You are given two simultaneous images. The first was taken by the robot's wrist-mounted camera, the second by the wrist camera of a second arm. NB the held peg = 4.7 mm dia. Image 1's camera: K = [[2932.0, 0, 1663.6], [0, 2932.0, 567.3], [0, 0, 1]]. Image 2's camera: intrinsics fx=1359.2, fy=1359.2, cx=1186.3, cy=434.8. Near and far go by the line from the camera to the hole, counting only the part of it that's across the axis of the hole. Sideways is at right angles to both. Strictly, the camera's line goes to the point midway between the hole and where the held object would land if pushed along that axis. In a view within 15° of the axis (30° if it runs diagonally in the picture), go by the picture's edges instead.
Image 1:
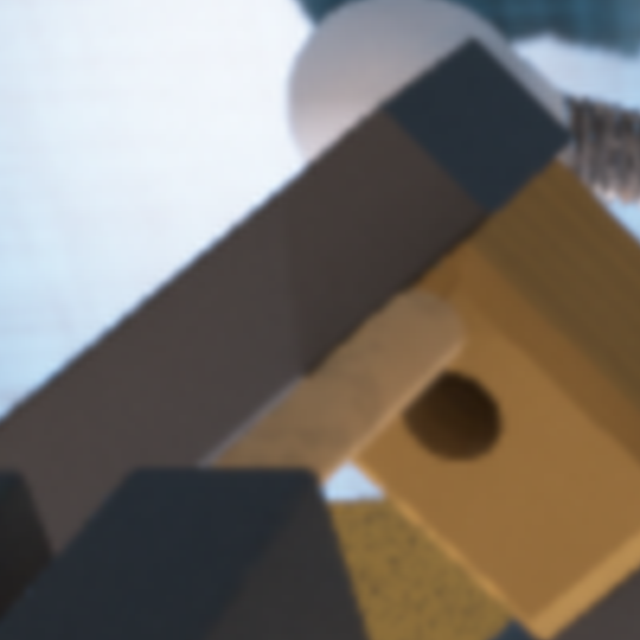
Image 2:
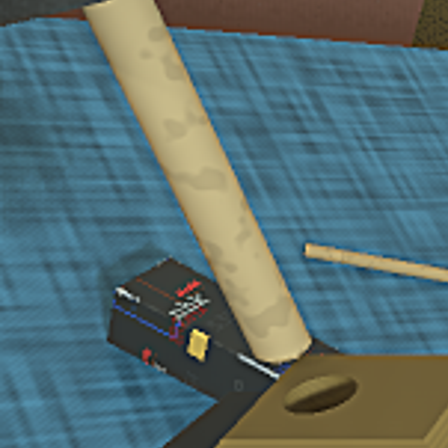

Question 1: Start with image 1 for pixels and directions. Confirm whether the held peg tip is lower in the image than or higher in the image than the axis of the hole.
higher

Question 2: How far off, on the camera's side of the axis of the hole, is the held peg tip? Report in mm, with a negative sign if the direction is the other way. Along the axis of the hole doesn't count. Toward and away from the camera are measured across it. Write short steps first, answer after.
Image 1: leading end at [428, 325], hole at [451, 415]
Image 2: leading end at [285, 352], hole at [320, 394]
Let g be the gap along the axis, d the offset away from image 1's camera, and s the offset downward in image 1
s ≈ -4.6 mm
In image 1 it looks -3.2 mm out along the axis: 0.54 g + 0.84 d + 0.02 s = -3.2
In image 2 it looks 4.6 mm out along the axis: 0.87 g - 0.4 d - 0.28 s = 4.6
Solving: g = 1.6 mm, d = -4.7 mm
Answer: 4.7
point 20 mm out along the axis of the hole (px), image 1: [312, 561]
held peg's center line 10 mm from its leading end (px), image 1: [359, 390]
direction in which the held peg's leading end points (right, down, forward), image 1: [0.01, -0.44, 0.90]
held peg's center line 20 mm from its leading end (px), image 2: [191, 156]
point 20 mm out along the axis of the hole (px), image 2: [227, 197]
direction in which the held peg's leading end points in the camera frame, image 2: [0.00, 0.80, 0.60]
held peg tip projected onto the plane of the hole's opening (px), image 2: [292, 367]
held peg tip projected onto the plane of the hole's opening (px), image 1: [438, 315]
